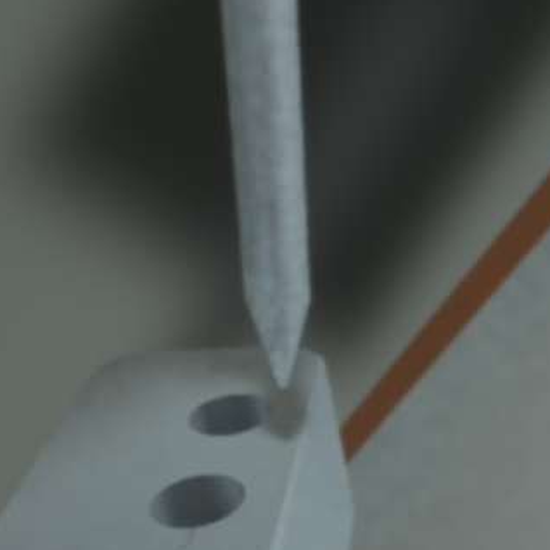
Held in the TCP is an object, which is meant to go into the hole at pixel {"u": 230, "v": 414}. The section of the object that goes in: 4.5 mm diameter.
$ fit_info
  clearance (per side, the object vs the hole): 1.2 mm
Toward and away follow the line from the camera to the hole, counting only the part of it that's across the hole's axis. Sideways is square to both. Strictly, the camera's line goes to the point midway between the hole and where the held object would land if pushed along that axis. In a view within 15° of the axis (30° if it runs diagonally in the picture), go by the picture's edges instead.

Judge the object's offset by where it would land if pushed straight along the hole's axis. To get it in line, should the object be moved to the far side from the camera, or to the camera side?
To the far side from the camera, 8.2 mm.

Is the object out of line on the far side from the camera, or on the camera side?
On the camera side, 8.2 mm.

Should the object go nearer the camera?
No

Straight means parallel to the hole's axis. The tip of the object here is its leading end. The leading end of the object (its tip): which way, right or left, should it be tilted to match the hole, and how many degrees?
Right, 9°

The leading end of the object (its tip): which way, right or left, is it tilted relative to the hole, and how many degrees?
Left, 9°

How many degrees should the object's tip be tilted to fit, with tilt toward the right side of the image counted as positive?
9°

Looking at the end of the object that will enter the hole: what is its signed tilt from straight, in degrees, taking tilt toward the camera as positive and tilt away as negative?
6°

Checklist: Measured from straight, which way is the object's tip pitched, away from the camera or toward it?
The tip is pitched 6° toward the camera.

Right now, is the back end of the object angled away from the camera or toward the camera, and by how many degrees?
Away from the camera, 6 degrees

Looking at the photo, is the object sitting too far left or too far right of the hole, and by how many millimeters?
Too far right, 4.6 mm
